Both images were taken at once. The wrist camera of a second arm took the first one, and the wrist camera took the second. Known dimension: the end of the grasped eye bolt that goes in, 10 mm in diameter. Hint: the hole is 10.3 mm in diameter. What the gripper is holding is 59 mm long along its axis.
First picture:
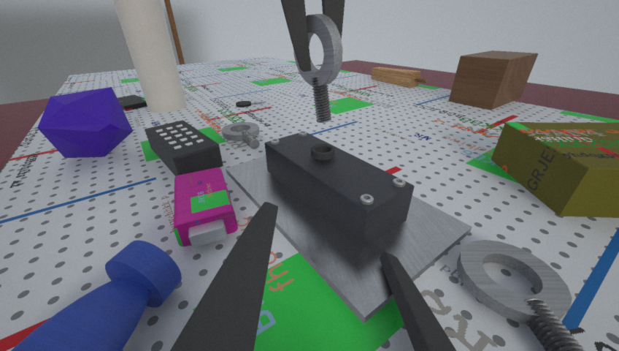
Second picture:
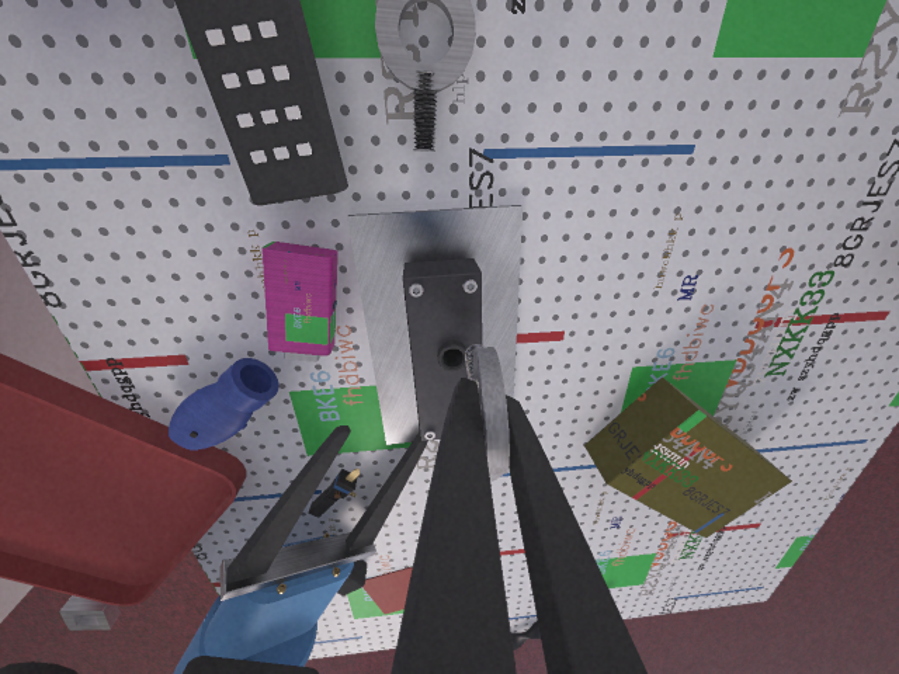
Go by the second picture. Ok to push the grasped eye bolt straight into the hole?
Not yet. Tilt the grasped eye bolt's rear end 2.2° right and 8.5° to the far side, pivoting on its leading end. Shift the grasped eye bolt 10 mm left and 8 mm to the far side. Then push it straight in.
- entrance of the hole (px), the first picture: (322, 148)
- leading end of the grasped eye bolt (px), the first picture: (324, 120)
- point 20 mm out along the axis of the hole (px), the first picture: (323, 116)
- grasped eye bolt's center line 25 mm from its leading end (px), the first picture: (319, 79)
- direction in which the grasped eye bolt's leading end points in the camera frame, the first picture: [0.15, 0.89, 0.43]
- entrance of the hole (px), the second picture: (453, 358)
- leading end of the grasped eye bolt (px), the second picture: (476, 354)
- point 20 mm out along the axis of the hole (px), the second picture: (457, 385)
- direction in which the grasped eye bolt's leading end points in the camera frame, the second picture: [-0.02, -0.30, 0.95]
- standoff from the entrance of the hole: 13 mm
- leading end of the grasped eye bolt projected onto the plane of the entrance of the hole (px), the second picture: (471, 339)
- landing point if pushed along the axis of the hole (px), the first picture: (323, 139)
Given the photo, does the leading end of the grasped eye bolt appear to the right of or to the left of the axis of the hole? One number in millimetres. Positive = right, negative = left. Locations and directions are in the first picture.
0
